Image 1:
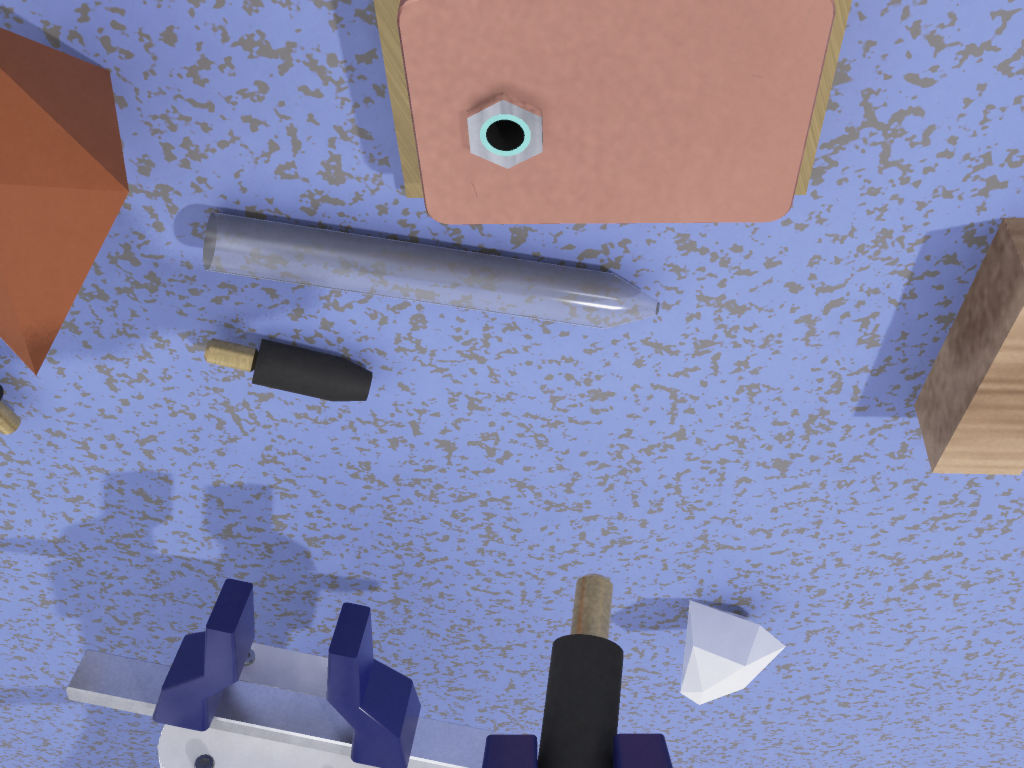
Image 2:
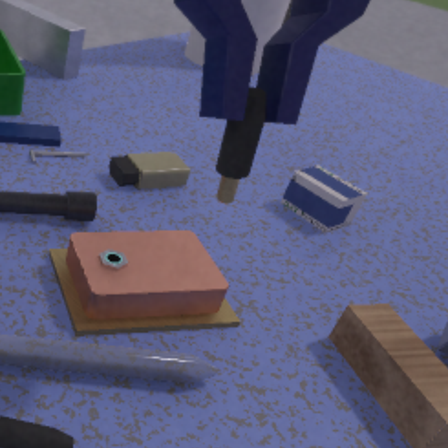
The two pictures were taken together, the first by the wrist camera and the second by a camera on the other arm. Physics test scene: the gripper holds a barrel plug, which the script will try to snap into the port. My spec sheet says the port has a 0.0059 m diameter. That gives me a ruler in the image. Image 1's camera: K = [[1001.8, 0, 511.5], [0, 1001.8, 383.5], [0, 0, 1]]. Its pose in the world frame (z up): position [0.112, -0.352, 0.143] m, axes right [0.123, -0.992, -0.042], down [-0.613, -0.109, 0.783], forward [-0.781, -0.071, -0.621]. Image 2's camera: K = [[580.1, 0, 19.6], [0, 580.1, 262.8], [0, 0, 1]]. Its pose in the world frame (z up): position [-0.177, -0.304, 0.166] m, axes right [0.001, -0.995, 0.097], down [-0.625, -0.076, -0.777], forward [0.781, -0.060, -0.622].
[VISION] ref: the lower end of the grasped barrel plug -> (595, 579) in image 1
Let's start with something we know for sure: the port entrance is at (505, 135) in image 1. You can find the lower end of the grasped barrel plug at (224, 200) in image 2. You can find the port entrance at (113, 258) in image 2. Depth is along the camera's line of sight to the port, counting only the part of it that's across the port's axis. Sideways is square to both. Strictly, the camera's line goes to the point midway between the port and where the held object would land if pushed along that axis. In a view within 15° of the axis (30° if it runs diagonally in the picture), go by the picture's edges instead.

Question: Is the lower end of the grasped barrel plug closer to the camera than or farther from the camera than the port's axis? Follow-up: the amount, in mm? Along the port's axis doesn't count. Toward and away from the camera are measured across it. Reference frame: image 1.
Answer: 38.6 mm farther

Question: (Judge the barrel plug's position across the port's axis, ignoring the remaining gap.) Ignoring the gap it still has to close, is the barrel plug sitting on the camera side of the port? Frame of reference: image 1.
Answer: No

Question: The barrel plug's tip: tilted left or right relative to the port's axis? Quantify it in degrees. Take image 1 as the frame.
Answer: 6 degrees right

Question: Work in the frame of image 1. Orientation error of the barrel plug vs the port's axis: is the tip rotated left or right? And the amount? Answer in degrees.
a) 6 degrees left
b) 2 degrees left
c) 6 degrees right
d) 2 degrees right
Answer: c

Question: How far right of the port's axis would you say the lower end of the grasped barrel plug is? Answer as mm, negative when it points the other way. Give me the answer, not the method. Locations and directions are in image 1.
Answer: 15.1

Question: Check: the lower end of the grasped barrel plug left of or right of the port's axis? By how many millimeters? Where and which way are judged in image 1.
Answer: 15.1 mm right

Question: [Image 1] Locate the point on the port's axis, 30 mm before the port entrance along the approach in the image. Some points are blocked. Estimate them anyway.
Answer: (495, 276)

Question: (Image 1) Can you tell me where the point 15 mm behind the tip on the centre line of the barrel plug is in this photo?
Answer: (585, 676)

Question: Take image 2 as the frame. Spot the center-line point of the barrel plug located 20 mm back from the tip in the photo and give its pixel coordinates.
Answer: (239, 143)

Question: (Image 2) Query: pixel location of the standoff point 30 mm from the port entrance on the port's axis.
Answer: (128, 198)

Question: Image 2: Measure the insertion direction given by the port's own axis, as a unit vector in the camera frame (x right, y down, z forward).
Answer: [-0.10, 0.78, 0.62]

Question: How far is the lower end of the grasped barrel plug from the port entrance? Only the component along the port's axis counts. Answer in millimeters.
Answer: 54.1 mm

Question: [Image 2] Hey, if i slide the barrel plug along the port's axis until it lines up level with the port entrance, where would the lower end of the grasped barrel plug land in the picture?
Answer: (178, 321)

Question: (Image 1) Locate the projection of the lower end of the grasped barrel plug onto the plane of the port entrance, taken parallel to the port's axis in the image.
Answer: (592, 310)
